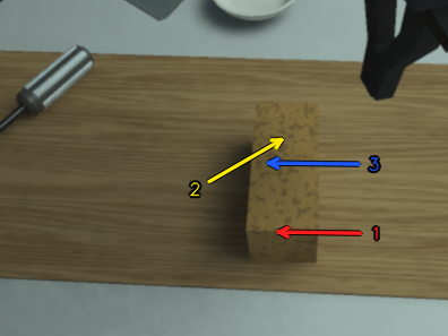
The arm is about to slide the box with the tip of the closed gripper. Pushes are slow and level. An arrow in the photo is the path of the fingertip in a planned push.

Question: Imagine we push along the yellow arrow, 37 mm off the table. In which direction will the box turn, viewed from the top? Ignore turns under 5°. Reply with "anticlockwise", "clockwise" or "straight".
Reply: clockwise
